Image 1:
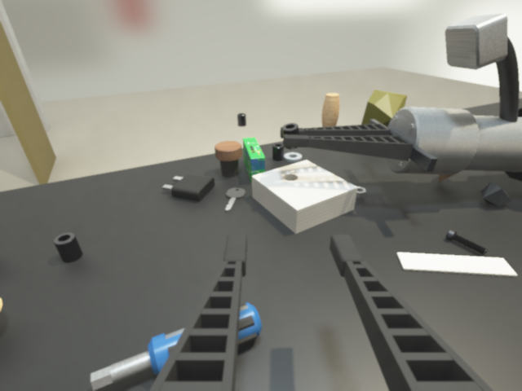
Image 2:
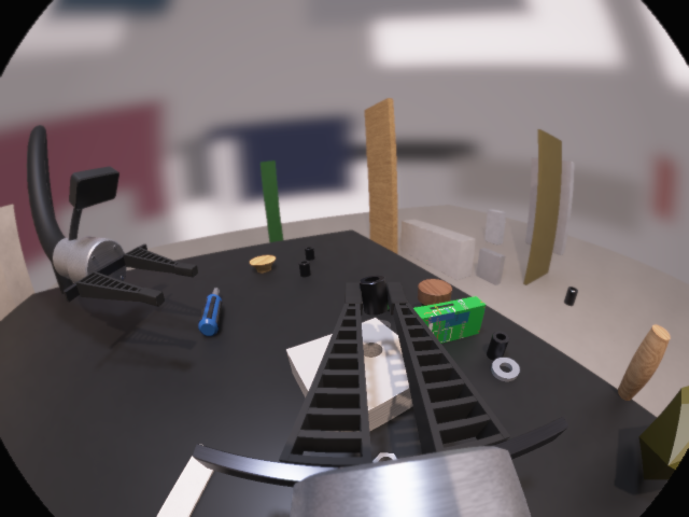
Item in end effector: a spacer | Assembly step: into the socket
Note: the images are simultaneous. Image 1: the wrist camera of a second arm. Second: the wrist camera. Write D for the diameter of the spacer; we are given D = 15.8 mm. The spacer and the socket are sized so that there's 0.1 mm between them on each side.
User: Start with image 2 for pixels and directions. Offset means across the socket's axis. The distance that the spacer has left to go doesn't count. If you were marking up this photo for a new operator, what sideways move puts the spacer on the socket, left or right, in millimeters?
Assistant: Left, 3.3 mm
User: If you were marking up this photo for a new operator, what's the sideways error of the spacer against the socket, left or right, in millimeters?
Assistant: Right, 3.3 mm
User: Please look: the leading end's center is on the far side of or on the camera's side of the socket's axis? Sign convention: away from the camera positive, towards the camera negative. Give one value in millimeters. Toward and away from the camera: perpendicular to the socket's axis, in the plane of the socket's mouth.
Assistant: -0.3
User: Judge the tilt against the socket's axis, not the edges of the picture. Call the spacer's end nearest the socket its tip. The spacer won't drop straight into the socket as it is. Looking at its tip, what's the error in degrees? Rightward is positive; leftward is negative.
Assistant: +7.6°
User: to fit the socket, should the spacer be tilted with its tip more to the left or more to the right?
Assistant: left
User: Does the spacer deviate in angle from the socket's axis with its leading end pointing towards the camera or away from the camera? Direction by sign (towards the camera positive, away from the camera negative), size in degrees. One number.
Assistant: 8.3
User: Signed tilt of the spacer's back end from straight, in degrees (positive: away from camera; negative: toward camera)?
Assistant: +8.3°
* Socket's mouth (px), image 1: (290, 177)
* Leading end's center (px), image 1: (292, 145)
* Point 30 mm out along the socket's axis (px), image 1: (291, 150)
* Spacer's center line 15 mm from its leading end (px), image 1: (290, 131)
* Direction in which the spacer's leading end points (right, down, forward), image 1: [0.17, 0.76, 0.63]
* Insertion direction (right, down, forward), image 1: [0.02, 0.84, 0.54]
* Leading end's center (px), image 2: (376, 309)
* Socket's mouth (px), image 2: (371, 349)
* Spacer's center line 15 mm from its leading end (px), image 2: (373, 287)
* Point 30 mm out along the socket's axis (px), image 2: (371, 315)
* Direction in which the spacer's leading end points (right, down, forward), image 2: [0.17, 0.97, 0.19]
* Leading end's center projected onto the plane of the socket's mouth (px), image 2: (376, 349)
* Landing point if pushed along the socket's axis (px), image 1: (290, 175)
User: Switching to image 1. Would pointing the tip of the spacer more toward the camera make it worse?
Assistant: No
